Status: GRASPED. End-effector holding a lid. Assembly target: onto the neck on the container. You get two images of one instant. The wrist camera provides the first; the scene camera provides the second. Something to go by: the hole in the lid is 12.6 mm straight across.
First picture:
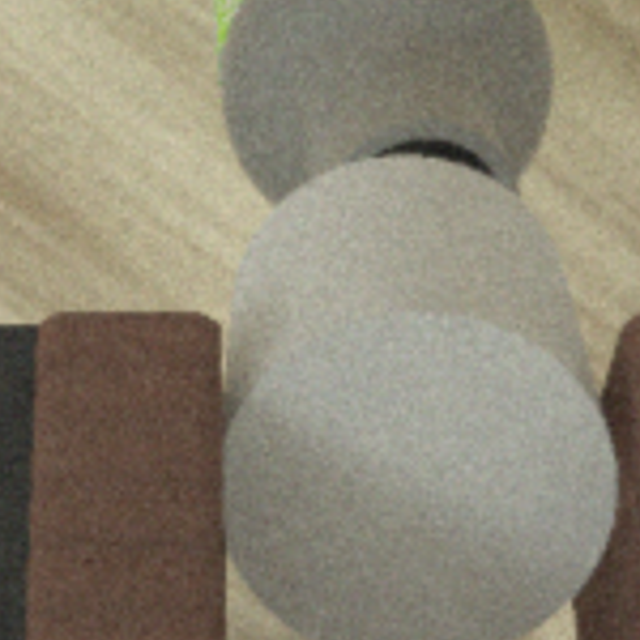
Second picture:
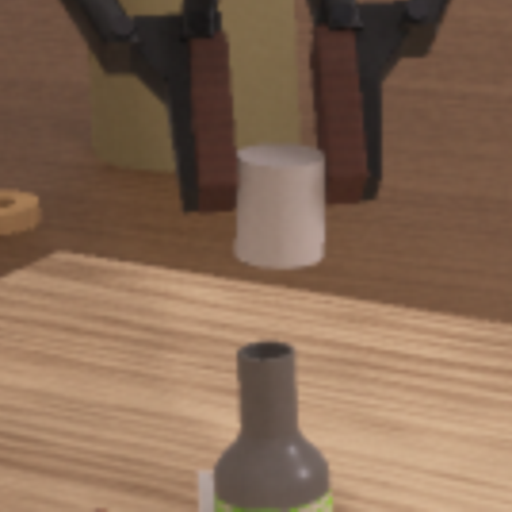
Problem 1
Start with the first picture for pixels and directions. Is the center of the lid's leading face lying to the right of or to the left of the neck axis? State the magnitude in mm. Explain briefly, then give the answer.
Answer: Leading end at [398, 313], neck at [423, 214]
Gap along the axis ≈ 19.5 mm
Pushed straight on, it lands at [368, 185]
Its miss has a component of 46.0 px to the left
Scale that way ≈ 16.71 px/mm
Offset = 46.0 / 16.71 = 2.8 mm
Answer: Left, 2.8 mm
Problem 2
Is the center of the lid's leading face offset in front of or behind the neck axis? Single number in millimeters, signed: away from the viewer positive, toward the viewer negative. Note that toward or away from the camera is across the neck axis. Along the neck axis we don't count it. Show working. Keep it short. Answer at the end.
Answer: The first picture: leading end at [398, 313], neck at [423, 214]
The second picture: leading end at [279, 255], neck at [265, 350]
Let g be the gap along the axis, d the offset away from the first picture's camera, and s the offset to the right in the first picture
s ≈ -2.8 mm
In the first picture it looks 4.6 mm out along the axis: 0.37 g + 0.93 d + 0.03 s = 4.6
In the second picture it looks 17.9 mm out along the axis: 0.94 g + 0.31 d - 0.11 s = 17.9
Solving: g = 19.6 mm, d = -2.8 mm
Answer: -2.8
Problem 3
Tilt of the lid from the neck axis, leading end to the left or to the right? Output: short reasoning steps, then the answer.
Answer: Leading end at [398, 313]
20 mm back along its center line: [414, 493]
If it were straight, that would be at [441, 493]
The difference has a component of 26.0 px to the left
At about 22.91 px/mm, that's 26.0 / 22.91 = 1.1 mm
Its back end leans asin(1.1 / 20) = 3° that way, so its leading end points to the right
Answer: Right
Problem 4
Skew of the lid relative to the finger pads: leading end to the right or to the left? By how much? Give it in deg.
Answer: Right, 3 deg
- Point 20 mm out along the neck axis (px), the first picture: [463, 349]
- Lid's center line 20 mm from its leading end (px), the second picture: [281, 156]
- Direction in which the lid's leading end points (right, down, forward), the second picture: [-0.01, 1.00, 0.05]
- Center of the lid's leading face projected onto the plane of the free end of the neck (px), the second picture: [283, 352]
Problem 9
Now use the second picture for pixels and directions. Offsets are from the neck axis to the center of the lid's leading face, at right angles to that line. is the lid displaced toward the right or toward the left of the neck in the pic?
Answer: toward the right
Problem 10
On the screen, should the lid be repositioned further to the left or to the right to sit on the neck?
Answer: It should be repositioned further to the left.
